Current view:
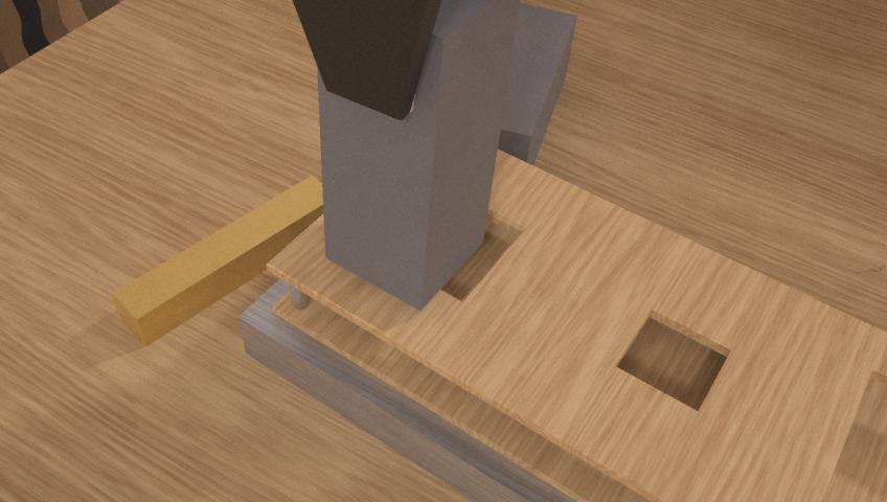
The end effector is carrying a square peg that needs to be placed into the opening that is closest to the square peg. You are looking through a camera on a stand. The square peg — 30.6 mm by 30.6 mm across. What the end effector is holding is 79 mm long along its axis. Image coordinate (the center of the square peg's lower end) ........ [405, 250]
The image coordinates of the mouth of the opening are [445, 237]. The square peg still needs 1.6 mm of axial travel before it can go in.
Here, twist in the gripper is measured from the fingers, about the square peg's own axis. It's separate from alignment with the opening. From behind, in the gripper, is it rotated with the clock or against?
with
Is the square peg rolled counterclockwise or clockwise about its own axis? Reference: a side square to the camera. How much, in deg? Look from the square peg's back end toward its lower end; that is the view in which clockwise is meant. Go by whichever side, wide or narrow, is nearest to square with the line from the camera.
32.7° clockwise
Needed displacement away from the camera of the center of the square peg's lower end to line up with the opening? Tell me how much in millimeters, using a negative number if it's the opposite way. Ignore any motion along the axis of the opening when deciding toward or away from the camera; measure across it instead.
7.1
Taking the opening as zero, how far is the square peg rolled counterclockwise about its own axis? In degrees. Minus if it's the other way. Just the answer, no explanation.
0.7
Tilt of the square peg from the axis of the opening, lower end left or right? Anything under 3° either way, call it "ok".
ok
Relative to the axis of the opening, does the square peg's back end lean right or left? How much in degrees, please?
1.2° right
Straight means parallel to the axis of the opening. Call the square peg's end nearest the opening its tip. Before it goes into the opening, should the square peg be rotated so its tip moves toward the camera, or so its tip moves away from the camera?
It should be rotated so its tip moves away from the camera.
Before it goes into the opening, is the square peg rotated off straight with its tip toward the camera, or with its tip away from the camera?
It's rotated with its tip toward the camera.
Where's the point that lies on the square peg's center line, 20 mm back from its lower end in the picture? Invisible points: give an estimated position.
[409, 195]
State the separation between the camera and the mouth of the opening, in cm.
23.0 cm
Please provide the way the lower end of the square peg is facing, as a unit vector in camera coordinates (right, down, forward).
[-0.07, 0.69, 0.72]
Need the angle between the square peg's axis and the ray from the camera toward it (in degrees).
43.8
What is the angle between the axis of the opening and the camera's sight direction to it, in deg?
43.2
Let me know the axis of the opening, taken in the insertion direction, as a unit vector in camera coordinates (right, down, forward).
[-0.05, 0.67, 0.74]
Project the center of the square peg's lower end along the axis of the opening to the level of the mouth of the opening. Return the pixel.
[405, 254]
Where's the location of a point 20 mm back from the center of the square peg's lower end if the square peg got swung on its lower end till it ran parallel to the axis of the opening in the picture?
[407, 196]
